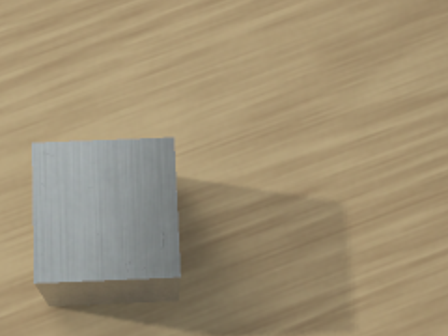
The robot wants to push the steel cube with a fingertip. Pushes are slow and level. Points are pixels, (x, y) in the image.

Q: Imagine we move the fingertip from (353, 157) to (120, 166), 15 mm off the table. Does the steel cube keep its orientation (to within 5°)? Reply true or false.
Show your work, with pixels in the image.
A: In the image, it goes mostly left.
The center of mass is at (108, 225).
The push's line passes above the center of mass.
Pushing left, above the center of mass, turns it counterclockwise.
Answer: false
